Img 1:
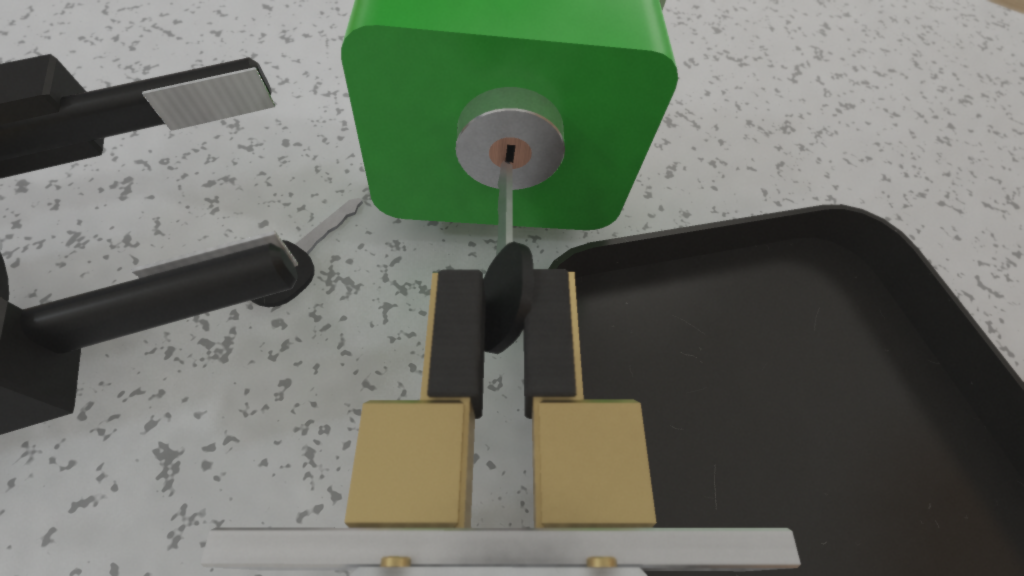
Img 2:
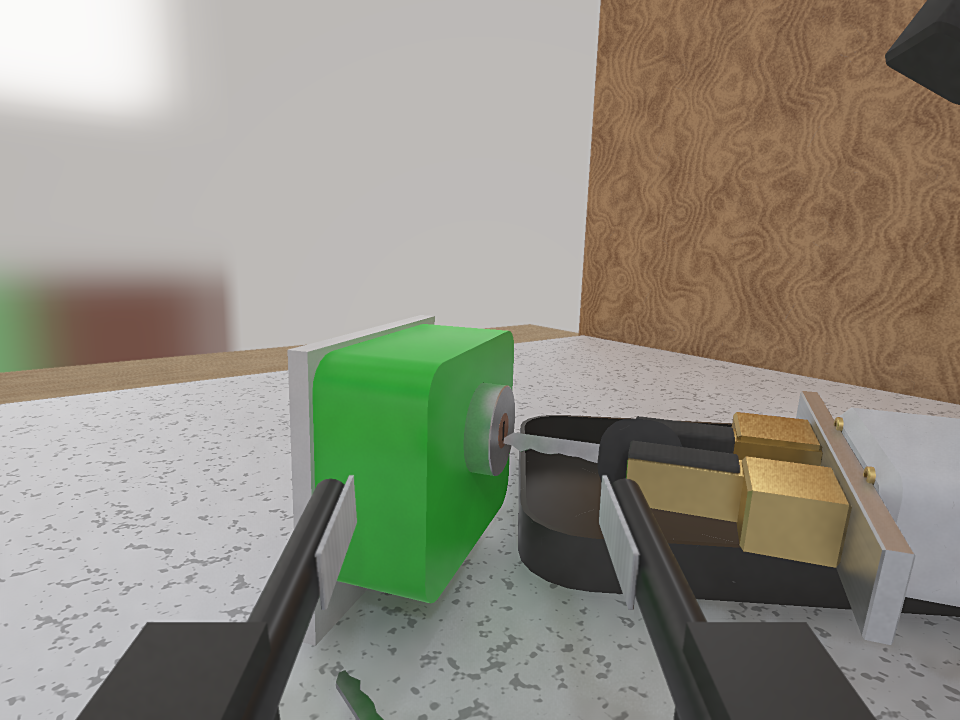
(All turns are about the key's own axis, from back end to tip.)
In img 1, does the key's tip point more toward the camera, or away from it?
Away
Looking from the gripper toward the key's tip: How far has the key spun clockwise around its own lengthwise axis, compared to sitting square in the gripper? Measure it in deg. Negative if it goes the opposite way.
27
